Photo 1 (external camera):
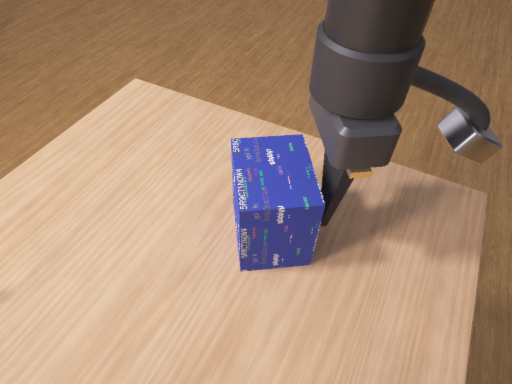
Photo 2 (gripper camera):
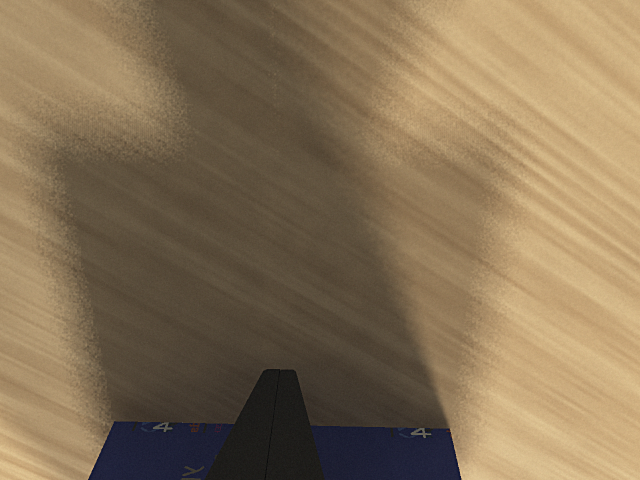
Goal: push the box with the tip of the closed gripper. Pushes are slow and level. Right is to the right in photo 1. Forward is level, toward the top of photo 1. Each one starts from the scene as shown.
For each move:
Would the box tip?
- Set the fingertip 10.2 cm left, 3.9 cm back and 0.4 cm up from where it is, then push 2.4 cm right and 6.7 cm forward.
No.
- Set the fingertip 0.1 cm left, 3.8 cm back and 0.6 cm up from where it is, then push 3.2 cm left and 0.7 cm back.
No.
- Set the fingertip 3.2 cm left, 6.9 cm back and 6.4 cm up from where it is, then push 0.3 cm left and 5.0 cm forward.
No.
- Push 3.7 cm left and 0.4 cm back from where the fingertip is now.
No.
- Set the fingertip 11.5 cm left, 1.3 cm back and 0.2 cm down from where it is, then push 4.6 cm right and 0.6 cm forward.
No.
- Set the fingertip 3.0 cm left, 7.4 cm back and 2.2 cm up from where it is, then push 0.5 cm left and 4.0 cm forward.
No.
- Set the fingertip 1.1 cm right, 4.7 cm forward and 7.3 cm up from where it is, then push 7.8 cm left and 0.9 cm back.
No.
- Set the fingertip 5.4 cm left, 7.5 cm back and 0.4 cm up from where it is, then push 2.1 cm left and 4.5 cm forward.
No.
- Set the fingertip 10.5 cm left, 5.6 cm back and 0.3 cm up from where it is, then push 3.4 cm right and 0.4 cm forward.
No.
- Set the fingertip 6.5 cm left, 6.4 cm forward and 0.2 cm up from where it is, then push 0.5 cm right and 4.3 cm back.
No.
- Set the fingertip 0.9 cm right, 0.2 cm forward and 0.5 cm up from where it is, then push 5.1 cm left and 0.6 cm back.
No.
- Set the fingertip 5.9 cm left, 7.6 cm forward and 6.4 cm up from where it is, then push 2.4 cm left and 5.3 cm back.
No.
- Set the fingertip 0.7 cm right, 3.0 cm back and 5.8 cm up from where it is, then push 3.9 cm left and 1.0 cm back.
No.
